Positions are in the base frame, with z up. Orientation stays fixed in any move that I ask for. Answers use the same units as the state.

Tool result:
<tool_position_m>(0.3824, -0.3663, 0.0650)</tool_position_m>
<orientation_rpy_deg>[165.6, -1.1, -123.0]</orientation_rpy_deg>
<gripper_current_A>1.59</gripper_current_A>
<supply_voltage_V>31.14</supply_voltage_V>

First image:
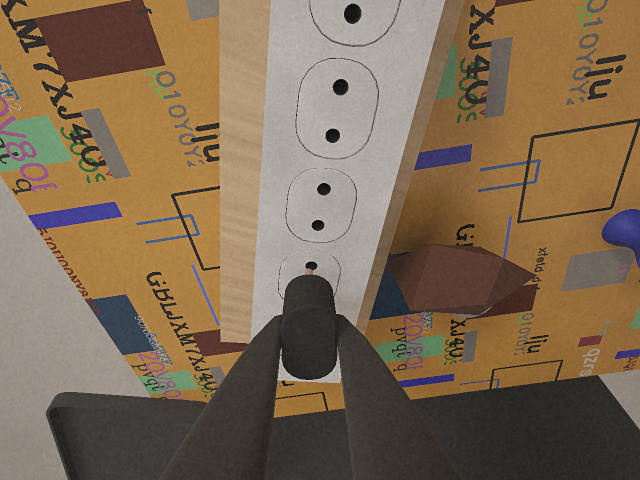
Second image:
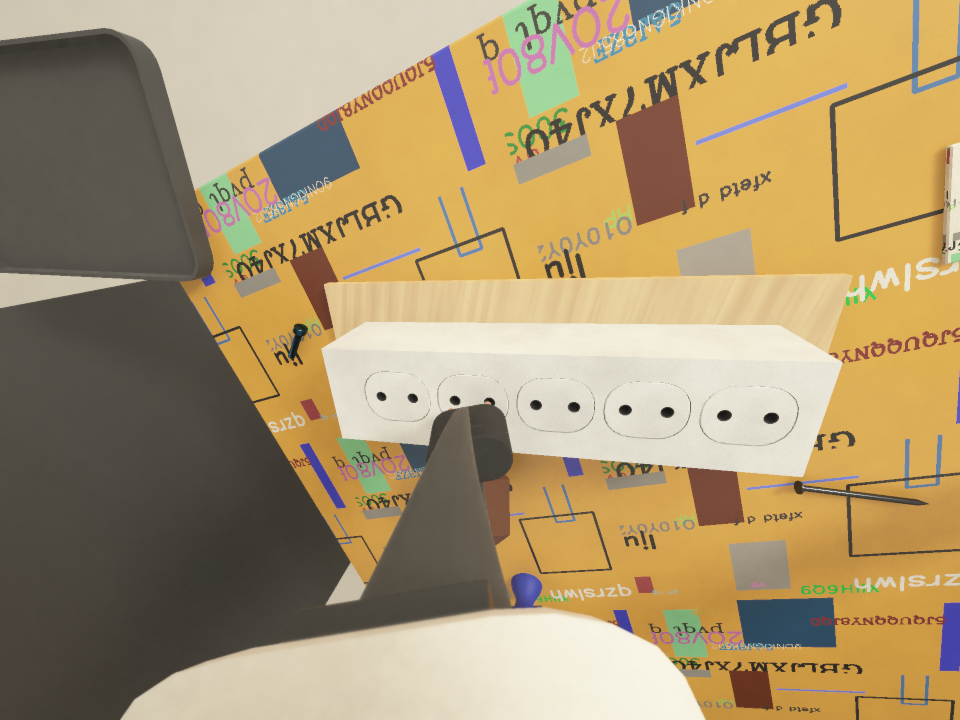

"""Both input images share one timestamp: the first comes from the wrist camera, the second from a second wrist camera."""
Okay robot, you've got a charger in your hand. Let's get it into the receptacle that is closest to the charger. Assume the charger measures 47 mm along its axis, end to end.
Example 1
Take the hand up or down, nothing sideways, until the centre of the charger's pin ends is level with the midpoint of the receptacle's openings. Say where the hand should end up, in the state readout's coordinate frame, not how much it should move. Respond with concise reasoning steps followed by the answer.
Now at (0.3824, -0.3663, 0.0650)
Move by (0.0000, 0.0000, -0.0073)
x: 0.3824 + 0.0000 = 0.3824
y: -0.3663 + 0.0000 = -0.3663
z: 0.0650 - 0.0073 = 0.0577
So: (0.3824, -0.3663, 0.0577)
